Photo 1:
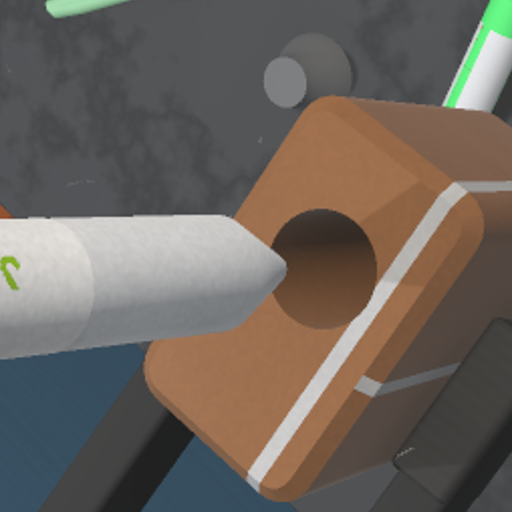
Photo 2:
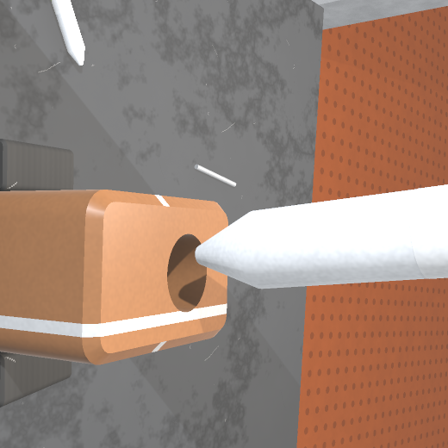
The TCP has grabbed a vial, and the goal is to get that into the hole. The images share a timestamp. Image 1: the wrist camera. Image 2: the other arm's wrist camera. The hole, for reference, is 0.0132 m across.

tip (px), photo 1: (275, 269)
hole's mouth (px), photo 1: (321, 269)
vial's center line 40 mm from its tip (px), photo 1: (15, 287)
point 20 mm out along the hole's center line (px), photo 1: (233, 279)
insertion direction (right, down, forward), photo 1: [0.46, 0.01, 0.89]
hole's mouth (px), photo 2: (187, 273)
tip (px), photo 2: (200, 255)
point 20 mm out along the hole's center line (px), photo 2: (299, 278)
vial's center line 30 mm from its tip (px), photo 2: (377, 237)
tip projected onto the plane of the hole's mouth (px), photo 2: (181, 254)
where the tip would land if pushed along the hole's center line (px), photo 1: (289, 267)

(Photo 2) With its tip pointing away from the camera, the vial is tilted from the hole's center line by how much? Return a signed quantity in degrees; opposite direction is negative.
5

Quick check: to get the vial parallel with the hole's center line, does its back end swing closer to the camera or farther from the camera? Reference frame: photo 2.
farther

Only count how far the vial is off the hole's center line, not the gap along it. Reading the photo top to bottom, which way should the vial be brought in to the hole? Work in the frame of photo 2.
Toward the bottom

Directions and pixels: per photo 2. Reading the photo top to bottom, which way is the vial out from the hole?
Toward the top

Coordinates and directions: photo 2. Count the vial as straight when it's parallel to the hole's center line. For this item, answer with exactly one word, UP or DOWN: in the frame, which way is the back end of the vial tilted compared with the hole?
UP

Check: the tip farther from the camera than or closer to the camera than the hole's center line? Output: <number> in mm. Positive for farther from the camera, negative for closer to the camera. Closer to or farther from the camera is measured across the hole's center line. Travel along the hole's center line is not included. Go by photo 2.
-2.3

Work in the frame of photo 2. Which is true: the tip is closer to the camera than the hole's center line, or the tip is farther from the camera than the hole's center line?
closer
